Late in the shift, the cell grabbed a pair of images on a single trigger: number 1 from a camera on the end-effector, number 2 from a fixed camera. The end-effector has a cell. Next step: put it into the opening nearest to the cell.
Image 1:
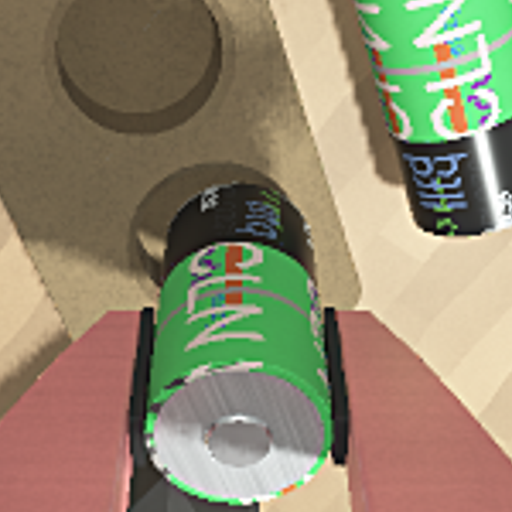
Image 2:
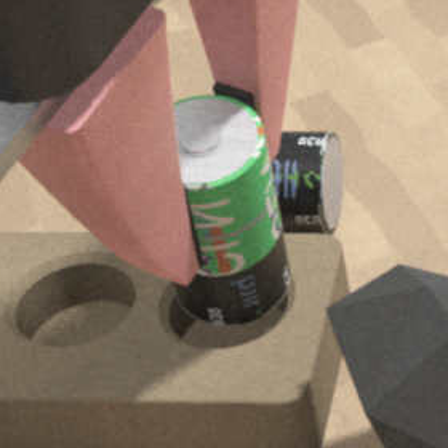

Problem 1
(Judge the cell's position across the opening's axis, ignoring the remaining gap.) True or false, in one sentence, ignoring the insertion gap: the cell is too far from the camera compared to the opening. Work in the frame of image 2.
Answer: True, it is too far from the camera.
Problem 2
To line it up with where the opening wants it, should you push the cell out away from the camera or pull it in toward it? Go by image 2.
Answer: Pull in
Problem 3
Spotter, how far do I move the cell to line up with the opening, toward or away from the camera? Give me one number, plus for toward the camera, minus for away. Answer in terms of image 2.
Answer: +3 mm
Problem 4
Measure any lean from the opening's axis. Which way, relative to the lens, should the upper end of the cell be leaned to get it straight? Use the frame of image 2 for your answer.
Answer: Away from the lens
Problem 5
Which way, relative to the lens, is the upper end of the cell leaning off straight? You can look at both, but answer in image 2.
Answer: Toward the lens
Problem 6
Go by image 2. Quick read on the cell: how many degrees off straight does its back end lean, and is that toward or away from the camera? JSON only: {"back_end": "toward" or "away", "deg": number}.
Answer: {"back_end": "toward", "deg": 10.4}
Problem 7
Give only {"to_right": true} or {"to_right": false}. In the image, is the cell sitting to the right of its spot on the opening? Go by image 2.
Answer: {"to_right": true}
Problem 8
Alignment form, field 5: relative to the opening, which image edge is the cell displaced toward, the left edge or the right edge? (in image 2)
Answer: Right edge
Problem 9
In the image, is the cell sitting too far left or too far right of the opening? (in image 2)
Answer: Right
